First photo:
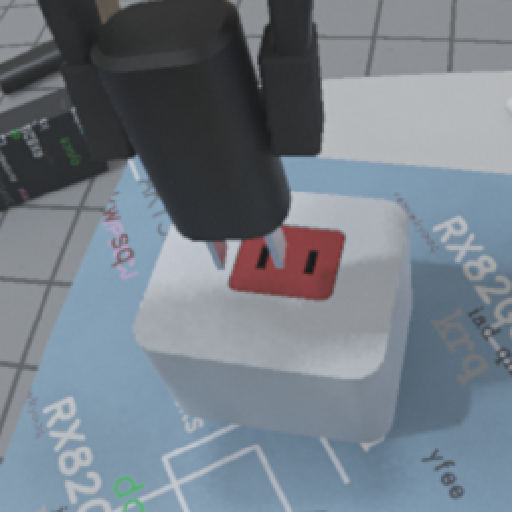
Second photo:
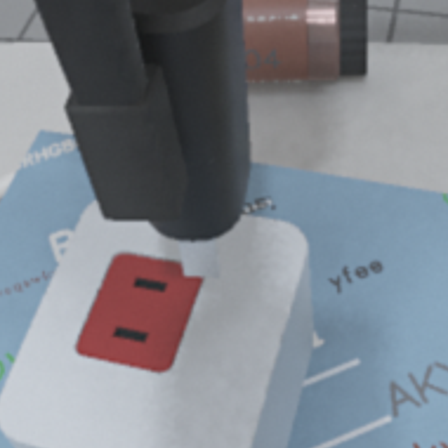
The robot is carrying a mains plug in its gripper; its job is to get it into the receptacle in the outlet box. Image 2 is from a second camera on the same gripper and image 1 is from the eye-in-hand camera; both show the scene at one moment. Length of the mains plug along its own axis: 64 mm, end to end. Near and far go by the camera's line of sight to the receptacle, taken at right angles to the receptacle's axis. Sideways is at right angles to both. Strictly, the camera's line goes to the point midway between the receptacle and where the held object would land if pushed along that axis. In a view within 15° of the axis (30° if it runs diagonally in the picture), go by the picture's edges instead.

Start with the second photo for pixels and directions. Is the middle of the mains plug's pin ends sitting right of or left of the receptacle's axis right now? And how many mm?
right, 16.2 mm
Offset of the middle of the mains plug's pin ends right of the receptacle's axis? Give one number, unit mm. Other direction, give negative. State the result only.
16.2
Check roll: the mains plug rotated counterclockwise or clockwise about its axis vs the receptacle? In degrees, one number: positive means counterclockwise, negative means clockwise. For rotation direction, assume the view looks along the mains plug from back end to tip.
8
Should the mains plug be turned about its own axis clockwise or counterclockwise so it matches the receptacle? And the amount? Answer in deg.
clockwise, 8 degrees
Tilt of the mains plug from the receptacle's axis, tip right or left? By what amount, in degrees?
left, 1 degree
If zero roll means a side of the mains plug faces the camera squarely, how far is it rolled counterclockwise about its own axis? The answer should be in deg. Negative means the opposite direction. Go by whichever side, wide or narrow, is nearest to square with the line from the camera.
-16
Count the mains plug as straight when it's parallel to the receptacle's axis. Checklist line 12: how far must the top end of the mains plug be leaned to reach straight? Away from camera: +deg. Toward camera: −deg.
3°
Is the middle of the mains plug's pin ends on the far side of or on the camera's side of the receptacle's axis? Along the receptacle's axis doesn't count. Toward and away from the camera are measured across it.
camera's side
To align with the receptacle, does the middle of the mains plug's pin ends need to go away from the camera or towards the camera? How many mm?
away, 8.9 mm
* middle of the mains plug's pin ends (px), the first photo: (252, 257)
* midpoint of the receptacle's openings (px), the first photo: (287, 259)
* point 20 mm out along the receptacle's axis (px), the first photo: (274, 209)
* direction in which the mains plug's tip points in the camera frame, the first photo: [0.07, 0.56, 0.82]
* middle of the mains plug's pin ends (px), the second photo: (208, 244)
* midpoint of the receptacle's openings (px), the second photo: (140, 309)
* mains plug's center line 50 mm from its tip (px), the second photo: (180, 40)
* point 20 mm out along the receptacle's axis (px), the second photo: (121, 252)
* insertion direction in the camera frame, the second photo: [-0.04, 0.60, 0.80]
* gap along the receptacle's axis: 26.6 mm
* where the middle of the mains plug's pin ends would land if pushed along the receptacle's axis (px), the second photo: (224, 322)
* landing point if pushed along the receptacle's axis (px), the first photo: (273, 322)
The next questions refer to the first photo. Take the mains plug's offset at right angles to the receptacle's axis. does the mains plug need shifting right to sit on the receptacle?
yes
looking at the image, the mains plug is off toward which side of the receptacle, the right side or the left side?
the left side
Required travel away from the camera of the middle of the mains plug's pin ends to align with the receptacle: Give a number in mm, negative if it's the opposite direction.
16.8
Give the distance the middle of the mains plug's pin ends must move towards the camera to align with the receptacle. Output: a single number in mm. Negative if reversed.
-16.8
